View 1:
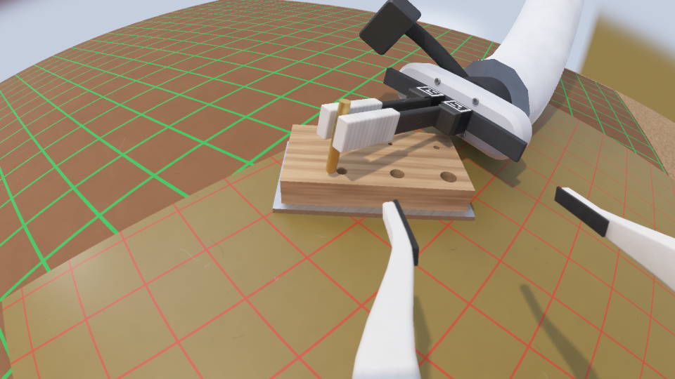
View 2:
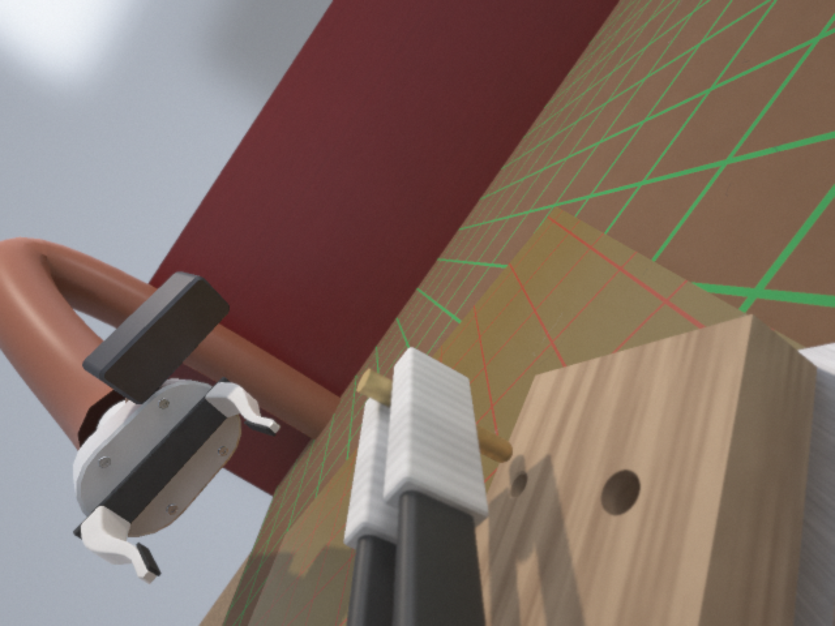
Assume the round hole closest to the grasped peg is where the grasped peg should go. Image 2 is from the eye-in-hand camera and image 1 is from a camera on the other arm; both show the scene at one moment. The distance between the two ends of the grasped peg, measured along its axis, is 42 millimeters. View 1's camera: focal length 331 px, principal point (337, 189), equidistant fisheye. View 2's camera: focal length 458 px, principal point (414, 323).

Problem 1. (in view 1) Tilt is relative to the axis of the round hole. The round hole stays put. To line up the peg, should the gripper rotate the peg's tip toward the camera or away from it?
Rotate the tip 3.8° away from the camera.

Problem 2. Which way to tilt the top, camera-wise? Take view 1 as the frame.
Toward the camera.

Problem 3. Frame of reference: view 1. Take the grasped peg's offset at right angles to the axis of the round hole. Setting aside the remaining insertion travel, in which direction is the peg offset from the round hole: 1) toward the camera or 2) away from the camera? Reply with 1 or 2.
1

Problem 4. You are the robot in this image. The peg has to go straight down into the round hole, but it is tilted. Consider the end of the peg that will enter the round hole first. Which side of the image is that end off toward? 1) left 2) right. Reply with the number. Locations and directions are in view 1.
1

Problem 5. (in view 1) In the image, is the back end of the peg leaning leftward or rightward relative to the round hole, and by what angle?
Rightward, 6.8°

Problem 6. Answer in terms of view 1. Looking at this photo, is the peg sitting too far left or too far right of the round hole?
It's sitting too far left.
